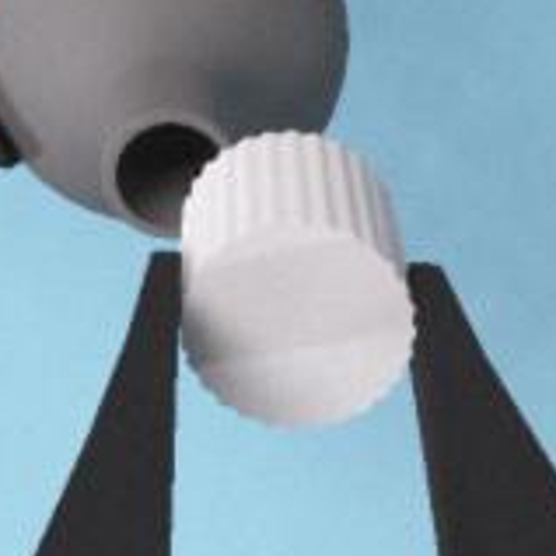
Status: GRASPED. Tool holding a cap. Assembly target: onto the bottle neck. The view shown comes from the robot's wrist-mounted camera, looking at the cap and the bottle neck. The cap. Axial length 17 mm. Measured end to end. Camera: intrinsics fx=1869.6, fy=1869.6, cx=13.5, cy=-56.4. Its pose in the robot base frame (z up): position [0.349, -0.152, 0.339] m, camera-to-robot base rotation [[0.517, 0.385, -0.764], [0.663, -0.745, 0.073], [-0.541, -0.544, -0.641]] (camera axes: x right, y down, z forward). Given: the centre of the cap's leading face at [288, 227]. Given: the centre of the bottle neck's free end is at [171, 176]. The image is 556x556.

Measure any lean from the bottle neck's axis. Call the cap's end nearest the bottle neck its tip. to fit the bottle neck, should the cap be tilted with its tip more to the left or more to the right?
left
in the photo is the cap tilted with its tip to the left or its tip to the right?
right
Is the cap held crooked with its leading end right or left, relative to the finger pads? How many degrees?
0 degrees
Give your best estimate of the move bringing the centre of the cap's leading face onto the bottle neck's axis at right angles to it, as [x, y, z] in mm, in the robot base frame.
[-5.3, -6.3, 4.8]
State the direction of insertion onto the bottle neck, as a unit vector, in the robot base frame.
[-0.80, 0.28, -0.53]
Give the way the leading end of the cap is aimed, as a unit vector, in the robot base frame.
[-0.79, 0.37, -0.48]
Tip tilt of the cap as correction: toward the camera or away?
As correction, the tip should be tilted 5° away from the camera.
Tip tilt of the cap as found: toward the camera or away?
As found, the tip is tilted 5° toward the camera.
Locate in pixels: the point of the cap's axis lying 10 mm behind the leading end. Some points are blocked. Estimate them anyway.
[292, 285]
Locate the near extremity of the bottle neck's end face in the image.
[160, 111]
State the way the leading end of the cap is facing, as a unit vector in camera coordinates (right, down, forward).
[0.10, -0.32, 0.94]
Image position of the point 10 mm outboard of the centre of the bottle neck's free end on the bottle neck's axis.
[174, 216]
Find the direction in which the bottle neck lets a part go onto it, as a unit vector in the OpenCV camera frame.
[0.05, -0.23, 0.97]
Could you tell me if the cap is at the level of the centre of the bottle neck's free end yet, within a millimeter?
No
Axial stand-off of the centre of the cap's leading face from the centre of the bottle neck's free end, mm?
12.7 mm
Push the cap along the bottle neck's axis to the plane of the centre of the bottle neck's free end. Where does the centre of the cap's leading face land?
[276, 175]
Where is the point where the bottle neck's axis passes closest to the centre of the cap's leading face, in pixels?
[175, 227]
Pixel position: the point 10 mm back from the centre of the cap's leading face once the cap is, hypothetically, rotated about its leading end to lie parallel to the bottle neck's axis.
[299, 275]
